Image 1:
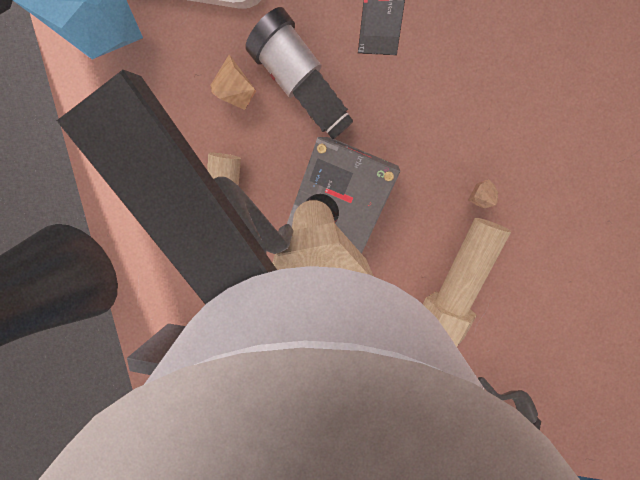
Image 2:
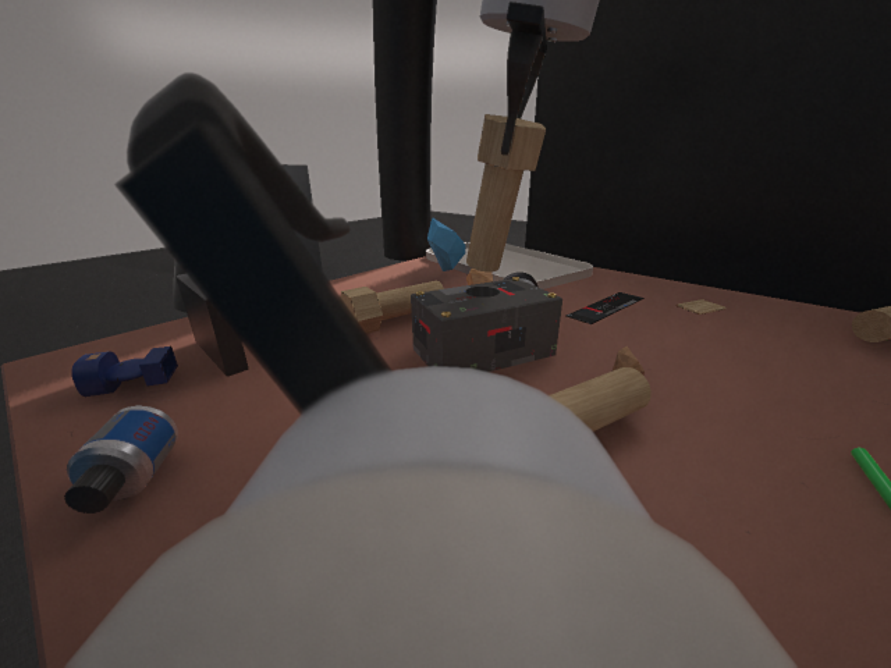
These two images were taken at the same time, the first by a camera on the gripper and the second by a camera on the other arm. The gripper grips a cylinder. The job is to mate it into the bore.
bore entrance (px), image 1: [320, 212]
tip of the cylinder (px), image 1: [313, 219]
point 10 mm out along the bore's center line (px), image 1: [317, 215]
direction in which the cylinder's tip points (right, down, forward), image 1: [-0.04, -0.34, 0.94]
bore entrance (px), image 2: [482, 291]
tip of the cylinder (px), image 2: [482, 264]
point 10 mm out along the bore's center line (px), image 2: [482, 278]
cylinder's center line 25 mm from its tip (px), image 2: [490, 231]
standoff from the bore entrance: 21.3 mm
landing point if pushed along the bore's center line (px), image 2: [482, 291]
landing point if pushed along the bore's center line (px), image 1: [320, 212]
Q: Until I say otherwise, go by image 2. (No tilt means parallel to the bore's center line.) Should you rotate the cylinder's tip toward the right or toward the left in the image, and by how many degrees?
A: Toward the right, 10°
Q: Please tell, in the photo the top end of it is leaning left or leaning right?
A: right
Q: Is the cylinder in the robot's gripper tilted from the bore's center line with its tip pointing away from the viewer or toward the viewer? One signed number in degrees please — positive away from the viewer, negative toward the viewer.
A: 10
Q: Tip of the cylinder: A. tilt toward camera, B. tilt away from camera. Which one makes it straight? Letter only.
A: A
